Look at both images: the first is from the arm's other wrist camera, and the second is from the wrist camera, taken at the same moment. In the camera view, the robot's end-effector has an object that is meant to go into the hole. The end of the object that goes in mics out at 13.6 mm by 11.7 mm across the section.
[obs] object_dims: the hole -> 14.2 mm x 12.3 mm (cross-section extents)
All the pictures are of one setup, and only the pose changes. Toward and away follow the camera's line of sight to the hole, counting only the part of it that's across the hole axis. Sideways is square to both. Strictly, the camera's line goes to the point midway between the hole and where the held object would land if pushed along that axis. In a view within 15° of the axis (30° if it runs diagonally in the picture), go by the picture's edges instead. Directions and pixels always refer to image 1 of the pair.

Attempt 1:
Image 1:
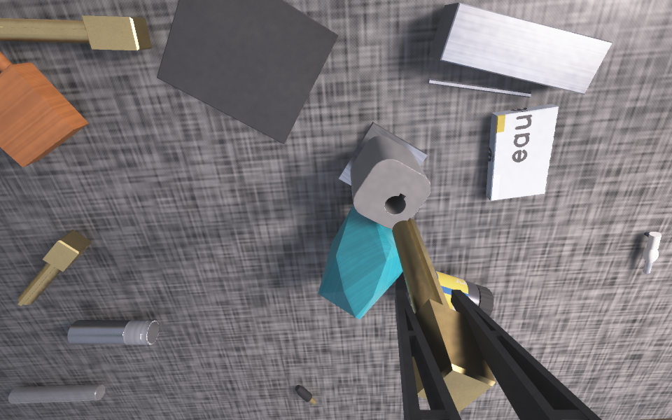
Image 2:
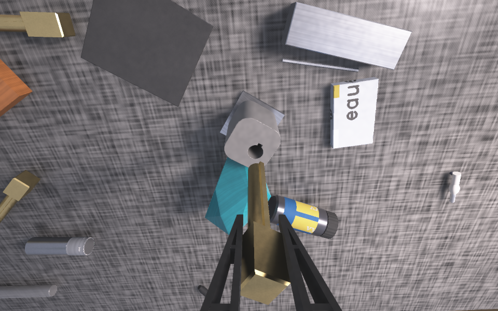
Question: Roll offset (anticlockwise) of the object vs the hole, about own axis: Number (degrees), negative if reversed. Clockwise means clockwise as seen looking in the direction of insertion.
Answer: 0

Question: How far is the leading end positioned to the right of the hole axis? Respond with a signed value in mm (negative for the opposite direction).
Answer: 0

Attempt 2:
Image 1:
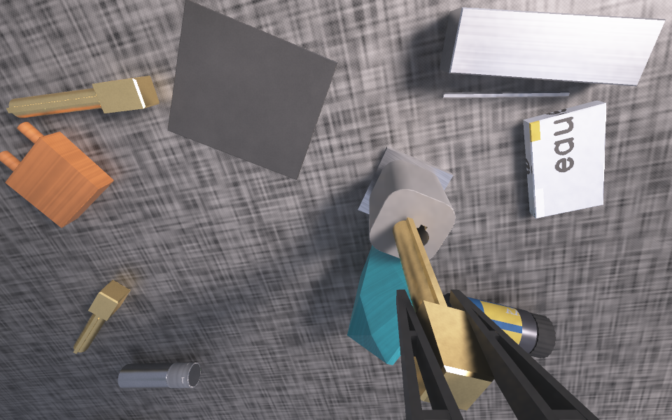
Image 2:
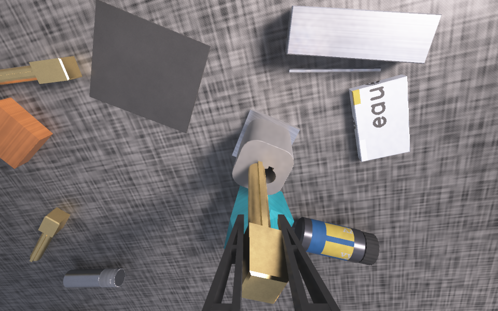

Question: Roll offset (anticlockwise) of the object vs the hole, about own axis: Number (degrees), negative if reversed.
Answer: 2

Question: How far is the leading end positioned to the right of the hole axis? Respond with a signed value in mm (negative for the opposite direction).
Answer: -6

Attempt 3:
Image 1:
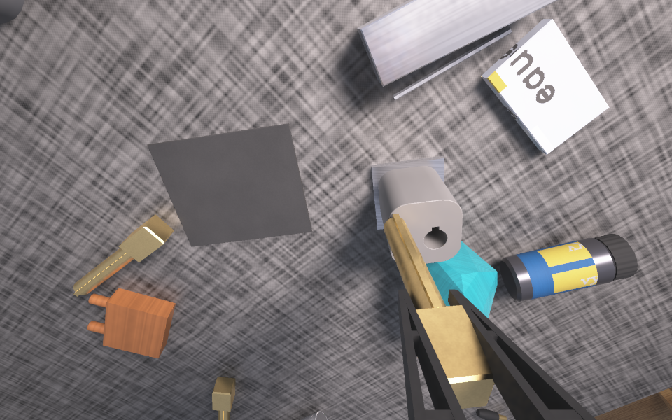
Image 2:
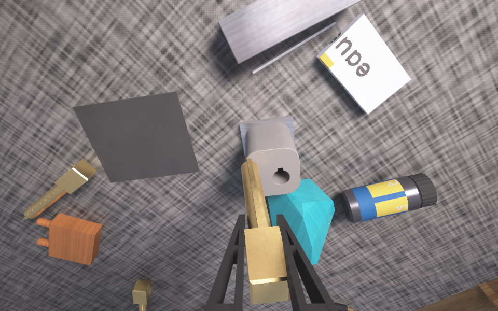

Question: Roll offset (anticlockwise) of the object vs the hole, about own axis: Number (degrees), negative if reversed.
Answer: -6

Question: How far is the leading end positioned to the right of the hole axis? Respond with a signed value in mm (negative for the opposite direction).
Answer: -17

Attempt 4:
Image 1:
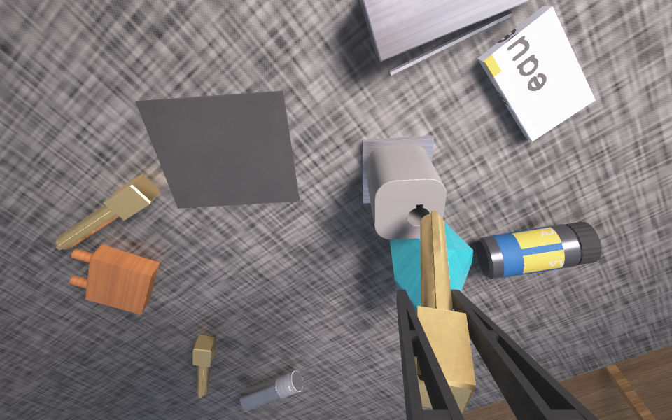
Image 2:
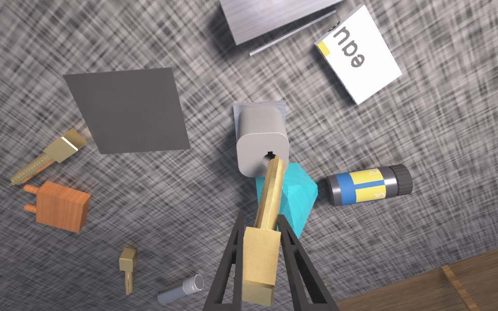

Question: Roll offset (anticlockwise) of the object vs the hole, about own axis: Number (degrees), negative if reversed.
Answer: -3

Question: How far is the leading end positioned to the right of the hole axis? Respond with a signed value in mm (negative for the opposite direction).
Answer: 6

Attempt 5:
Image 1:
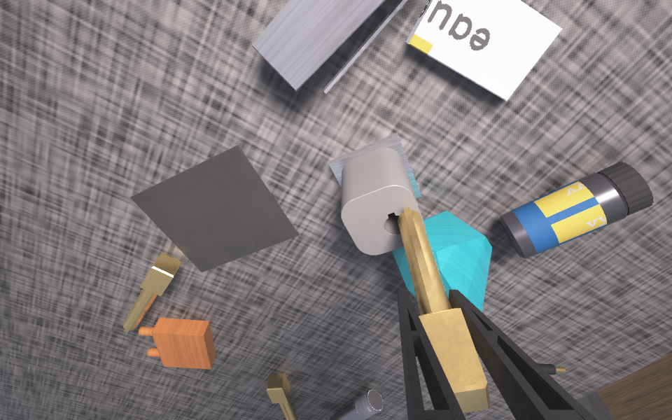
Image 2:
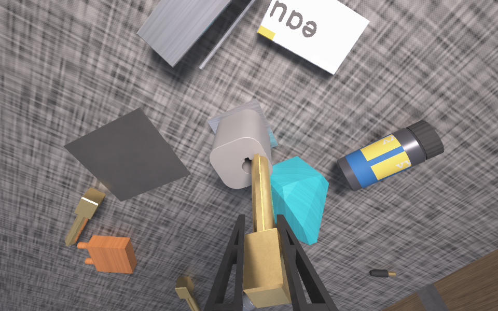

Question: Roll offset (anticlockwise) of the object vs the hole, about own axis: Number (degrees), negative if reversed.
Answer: -7

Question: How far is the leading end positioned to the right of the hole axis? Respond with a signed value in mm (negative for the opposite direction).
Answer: 7
